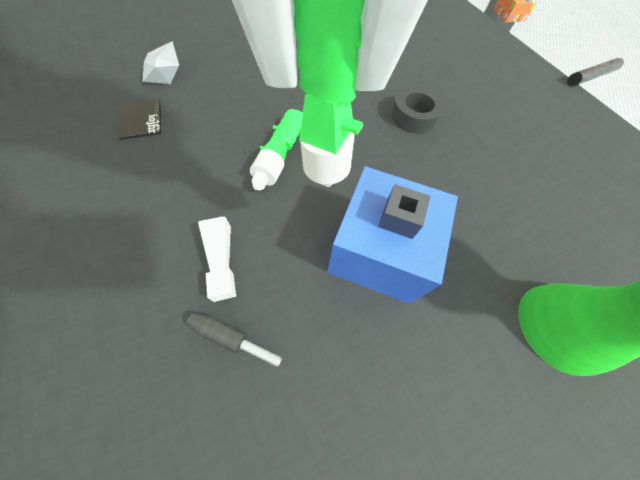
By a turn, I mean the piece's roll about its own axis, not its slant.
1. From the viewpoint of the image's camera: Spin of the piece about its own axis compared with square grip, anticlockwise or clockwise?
clockwise

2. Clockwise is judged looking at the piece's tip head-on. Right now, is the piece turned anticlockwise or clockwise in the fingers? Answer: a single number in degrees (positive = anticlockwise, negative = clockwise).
26

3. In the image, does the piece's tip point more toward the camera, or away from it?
away

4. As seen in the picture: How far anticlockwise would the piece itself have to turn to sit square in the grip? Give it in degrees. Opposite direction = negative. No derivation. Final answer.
26
